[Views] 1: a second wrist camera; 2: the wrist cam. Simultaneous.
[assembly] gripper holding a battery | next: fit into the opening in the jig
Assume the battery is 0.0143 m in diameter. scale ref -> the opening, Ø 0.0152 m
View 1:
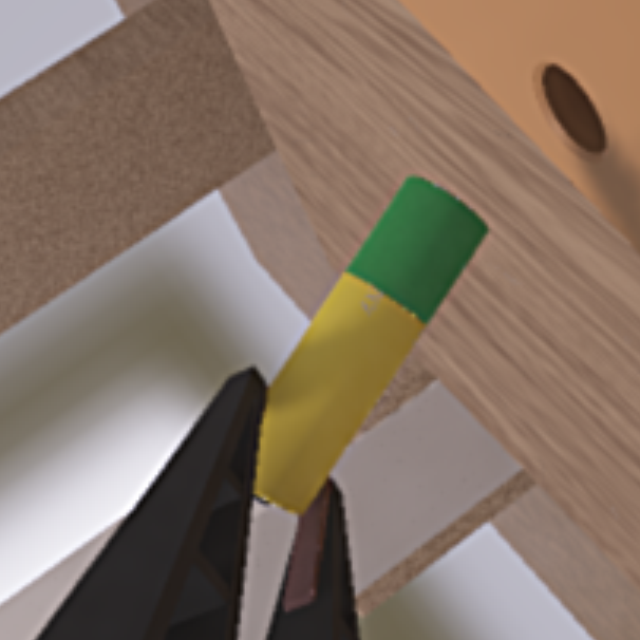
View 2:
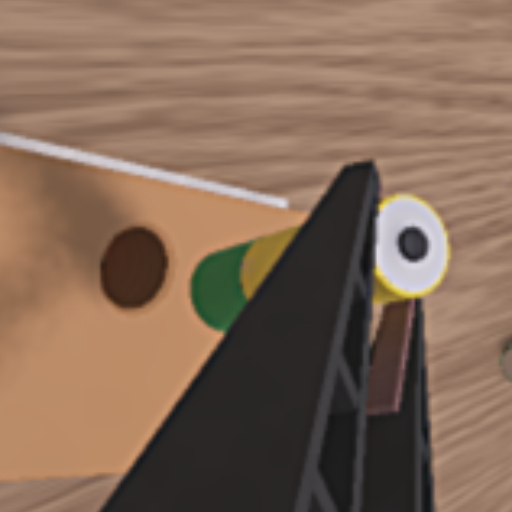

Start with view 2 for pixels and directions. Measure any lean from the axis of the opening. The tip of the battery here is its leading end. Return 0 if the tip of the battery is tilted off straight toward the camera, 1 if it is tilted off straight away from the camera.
1
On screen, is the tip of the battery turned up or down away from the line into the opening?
down
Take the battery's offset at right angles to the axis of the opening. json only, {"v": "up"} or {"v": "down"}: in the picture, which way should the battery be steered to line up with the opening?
{"v": "up"}
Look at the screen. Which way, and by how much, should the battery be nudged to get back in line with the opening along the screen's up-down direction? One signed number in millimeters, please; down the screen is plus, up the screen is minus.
-1 mm
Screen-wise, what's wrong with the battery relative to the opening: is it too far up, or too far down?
It's too far down on the screen.
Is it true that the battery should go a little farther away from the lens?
Yes
